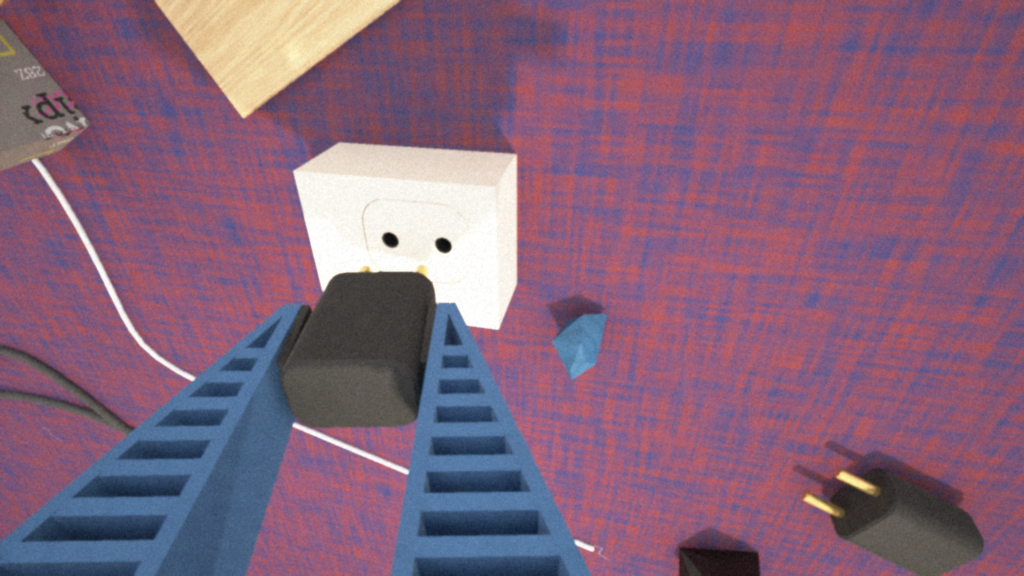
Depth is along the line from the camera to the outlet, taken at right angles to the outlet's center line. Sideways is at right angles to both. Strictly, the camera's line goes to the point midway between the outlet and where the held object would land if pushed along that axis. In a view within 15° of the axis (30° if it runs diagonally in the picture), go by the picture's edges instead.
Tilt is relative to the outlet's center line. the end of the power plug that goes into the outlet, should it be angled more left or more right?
right

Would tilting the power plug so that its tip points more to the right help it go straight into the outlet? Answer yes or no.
yes

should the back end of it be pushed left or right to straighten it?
left

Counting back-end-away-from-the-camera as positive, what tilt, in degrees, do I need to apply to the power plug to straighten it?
9 degrees

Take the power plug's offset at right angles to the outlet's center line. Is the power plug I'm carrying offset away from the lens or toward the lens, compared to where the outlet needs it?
It's offset away from the lens.
